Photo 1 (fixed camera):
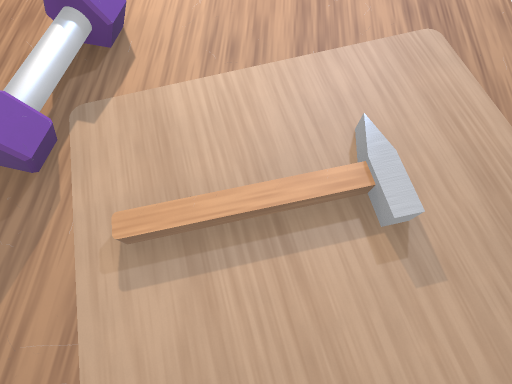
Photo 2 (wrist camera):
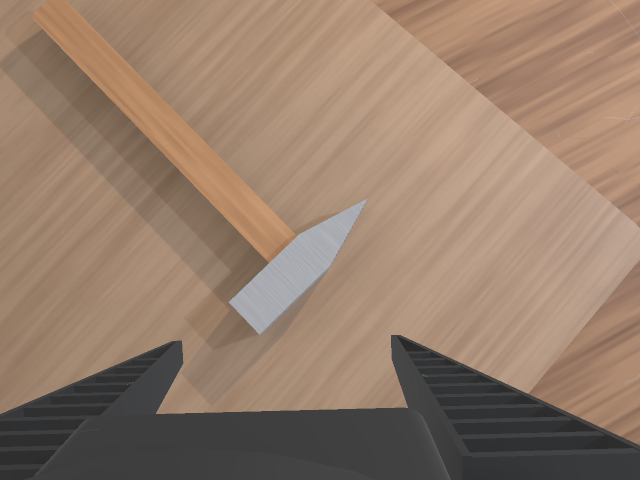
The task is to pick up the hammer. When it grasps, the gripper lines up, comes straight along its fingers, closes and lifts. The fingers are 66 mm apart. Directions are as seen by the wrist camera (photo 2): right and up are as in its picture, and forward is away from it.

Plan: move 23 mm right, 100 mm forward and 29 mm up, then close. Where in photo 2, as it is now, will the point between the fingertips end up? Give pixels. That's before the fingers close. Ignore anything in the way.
(344, 250)

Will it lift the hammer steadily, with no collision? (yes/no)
no

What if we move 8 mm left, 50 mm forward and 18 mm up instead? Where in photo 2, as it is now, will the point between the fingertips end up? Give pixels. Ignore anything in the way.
(274, 280)

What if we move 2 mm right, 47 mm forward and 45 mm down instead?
(299, 437)
